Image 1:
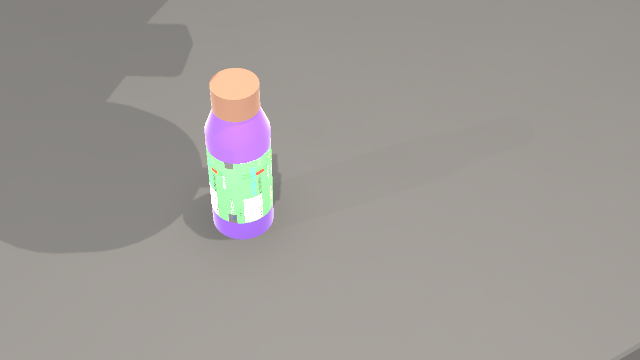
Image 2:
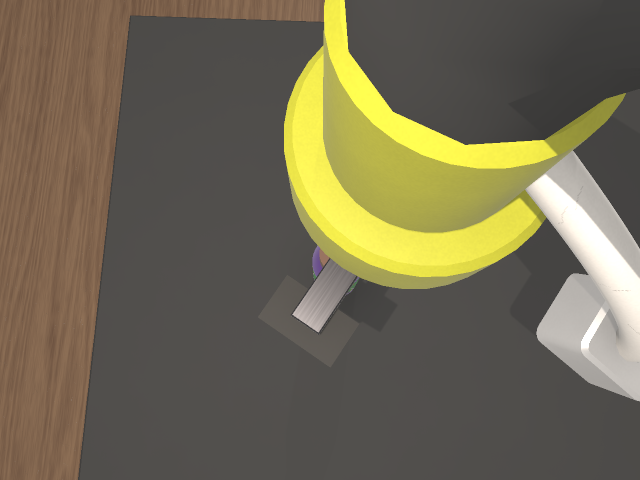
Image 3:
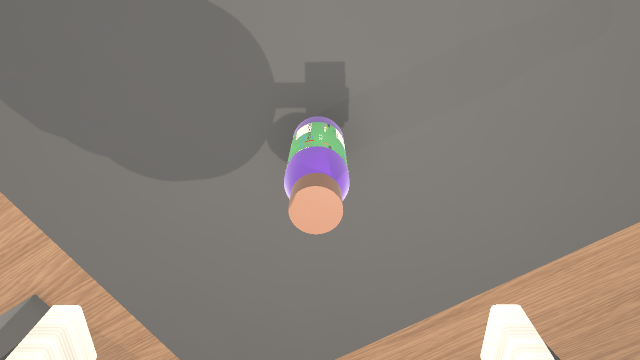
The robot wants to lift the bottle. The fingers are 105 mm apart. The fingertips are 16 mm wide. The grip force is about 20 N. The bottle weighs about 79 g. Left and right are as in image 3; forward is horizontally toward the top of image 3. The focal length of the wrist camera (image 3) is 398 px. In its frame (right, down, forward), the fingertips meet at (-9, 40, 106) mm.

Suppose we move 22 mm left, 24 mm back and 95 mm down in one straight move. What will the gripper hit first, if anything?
Nothing
